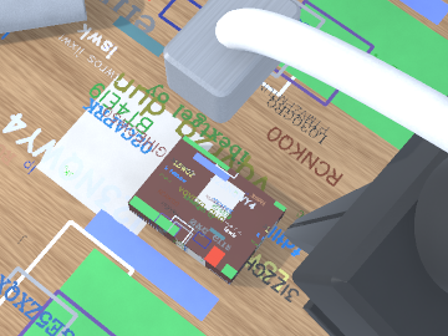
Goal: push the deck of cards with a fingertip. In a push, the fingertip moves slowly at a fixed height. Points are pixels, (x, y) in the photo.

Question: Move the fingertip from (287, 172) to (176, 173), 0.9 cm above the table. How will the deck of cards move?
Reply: It slides, and turns counterclockwise by about 25° (seen from above).
